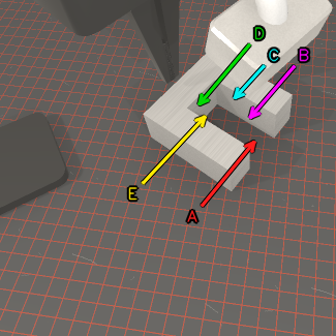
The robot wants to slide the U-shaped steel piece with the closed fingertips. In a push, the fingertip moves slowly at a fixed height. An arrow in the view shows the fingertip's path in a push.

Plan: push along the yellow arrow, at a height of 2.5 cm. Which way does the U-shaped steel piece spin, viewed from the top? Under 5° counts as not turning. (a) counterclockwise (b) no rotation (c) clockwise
b
